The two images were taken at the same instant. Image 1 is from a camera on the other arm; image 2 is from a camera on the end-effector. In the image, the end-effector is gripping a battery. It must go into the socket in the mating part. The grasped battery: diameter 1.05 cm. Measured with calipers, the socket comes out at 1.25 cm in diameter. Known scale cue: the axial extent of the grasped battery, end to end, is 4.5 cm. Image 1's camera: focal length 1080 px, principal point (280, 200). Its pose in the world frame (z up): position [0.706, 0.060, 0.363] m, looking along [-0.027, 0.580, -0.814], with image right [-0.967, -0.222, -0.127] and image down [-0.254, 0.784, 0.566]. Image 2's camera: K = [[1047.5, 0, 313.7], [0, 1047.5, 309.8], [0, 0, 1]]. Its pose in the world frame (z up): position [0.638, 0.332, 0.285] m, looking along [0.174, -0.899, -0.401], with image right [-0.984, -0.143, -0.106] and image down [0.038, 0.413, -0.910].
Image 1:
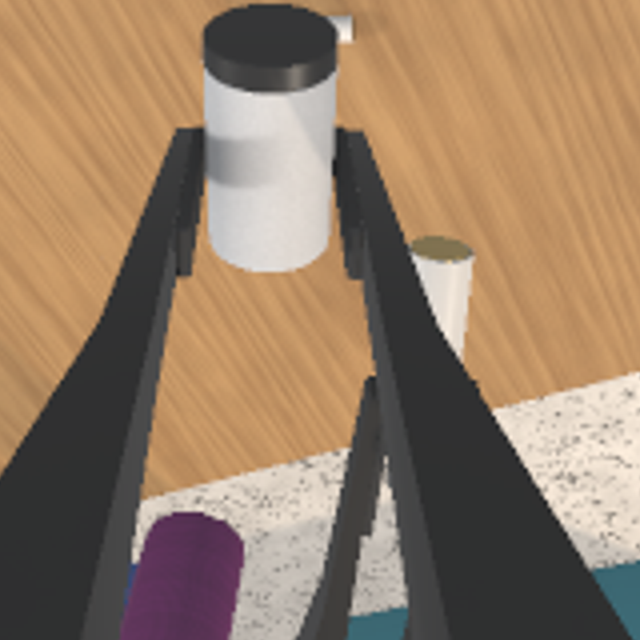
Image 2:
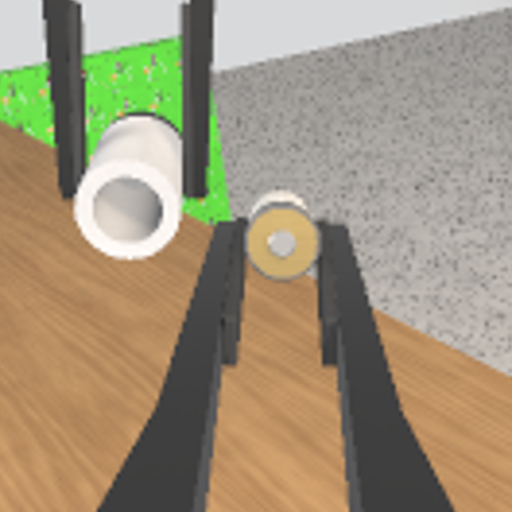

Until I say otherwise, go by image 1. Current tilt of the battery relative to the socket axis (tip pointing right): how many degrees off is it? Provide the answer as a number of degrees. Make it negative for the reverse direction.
0

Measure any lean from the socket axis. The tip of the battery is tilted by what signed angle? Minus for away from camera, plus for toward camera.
-16°

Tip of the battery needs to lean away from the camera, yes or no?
No

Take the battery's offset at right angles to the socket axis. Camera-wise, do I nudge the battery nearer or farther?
nearer

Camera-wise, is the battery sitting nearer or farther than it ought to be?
farther

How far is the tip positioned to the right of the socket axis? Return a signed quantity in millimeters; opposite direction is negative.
27
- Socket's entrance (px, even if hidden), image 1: (269, 233)
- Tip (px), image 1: (440, 247)
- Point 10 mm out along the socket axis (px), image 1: (268, 282)
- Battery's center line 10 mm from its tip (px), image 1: (434, 305)
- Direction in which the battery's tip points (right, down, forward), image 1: [0.04, -0.94, -0.35]
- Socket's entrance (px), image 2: (127, 210)
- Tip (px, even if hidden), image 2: (279, 220)
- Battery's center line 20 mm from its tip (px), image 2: (280, 229)
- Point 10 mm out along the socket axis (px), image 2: (122, 230)
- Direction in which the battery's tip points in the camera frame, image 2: [-0.04, -0.15, 0.99]
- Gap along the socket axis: 3 mm
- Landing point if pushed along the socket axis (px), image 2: (279, 214)
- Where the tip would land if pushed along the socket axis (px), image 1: (442, 232)

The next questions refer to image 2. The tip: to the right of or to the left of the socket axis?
Right
